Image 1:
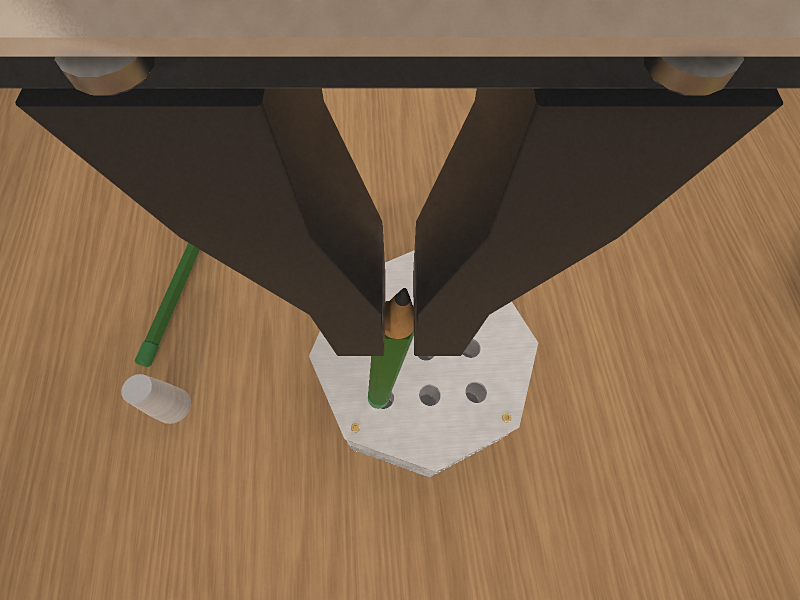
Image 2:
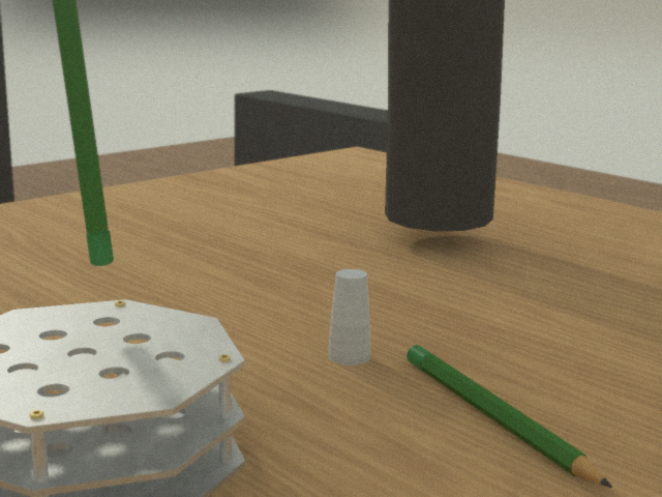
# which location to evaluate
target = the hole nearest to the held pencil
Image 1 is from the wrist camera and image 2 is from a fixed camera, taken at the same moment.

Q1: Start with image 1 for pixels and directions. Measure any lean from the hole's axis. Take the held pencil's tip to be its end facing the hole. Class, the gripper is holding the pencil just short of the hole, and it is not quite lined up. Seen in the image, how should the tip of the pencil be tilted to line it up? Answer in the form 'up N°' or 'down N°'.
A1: down 5°
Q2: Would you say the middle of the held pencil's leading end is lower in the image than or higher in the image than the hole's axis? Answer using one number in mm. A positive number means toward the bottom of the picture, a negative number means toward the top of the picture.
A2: +5.4
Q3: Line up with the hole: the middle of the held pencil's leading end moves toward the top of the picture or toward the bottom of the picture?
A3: Up
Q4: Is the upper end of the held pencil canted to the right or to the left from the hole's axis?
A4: Right
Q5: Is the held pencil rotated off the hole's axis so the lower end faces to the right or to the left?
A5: Left
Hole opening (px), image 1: (383, 398)
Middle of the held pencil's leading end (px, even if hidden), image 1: (378, 398)
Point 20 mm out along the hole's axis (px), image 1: (382, 389)
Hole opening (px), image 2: (106, 321)
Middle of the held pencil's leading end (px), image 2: (102, 263)
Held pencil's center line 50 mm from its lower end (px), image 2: (85, 146)
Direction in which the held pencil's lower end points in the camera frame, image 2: [0.08, 0.96, 0.26]
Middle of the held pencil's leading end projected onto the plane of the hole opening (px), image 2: (104, 317)
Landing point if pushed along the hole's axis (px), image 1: (379, 408)
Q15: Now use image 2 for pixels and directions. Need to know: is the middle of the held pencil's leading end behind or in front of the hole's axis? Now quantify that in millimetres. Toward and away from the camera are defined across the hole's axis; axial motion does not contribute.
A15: Behind, 5.7 mm
